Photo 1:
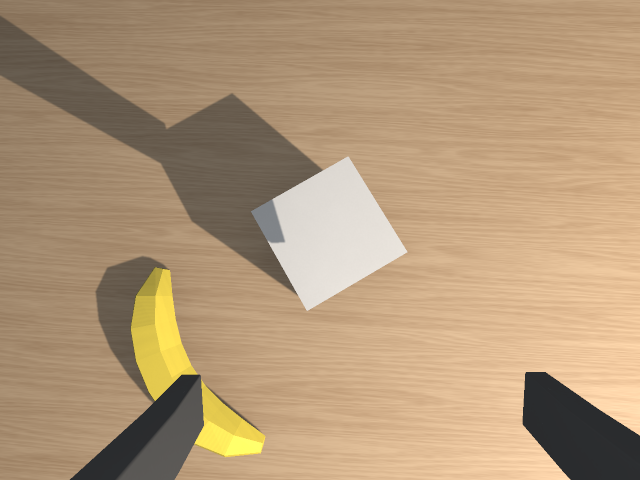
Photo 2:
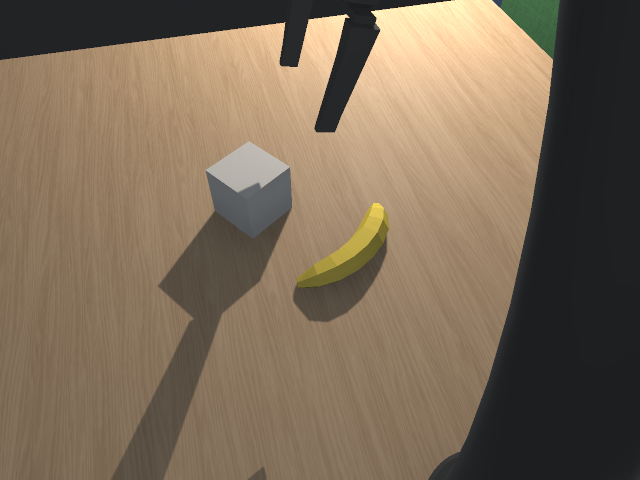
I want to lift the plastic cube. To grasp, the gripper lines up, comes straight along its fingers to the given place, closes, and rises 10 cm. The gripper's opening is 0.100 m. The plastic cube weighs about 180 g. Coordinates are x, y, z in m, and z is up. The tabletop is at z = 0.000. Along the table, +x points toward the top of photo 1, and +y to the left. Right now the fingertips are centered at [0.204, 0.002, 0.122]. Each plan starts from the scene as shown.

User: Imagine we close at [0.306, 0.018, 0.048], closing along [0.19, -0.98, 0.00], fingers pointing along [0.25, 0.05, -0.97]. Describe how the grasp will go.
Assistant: It slips out as the fingers close.

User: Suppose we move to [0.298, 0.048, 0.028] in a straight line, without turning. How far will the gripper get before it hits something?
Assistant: About 0.092 m

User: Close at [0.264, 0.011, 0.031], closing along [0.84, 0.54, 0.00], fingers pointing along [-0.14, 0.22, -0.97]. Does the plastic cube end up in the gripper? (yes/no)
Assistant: yes

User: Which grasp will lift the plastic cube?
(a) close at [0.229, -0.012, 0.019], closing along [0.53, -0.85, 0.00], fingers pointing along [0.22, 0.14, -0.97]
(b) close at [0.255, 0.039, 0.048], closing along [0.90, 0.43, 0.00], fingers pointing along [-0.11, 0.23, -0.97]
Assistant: (b)

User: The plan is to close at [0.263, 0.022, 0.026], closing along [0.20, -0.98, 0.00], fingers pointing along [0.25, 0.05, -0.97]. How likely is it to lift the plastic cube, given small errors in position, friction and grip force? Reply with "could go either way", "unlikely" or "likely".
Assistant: likely

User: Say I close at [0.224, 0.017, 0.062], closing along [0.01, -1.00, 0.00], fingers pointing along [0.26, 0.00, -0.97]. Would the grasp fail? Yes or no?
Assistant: Yes

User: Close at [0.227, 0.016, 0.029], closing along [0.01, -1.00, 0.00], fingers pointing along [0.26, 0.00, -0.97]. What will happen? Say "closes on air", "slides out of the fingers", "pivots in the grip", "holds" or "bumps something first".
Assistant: slides out of the fingers

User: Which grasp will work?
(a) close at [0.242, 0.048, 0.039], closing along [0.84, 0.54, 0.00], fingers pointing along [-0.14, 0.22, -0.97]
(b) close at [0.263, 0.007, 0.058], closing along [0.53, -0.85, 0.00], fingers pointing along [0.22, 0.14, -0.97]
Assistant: (b)

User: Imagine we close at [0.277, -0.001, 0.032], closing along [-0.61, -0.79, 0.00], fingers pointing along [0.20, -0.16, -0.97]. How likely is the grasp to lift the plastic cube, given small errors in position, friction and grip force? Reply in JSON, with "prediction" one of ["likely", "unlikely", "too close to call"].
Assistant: {"prediction": "likely"}

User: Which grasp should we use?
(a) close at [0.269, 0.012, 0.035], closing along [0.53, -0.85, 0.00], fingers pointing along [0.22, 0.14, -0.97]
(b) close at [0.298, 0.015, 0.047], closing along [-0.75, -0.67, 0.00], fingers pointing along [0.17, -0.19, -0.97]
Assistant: (a)

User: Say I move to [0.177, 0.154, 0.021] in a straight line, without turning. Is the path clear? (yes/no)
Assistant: no
